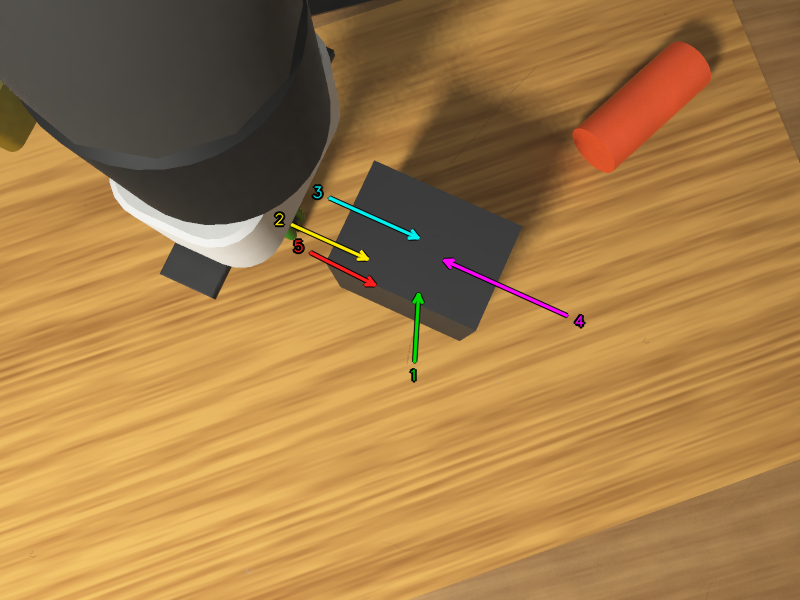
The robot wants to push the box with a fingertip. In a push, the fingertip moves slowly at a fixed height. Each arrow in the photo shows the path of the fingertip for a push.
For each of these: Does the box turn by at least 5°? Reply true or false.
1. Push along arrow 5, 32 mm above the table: true
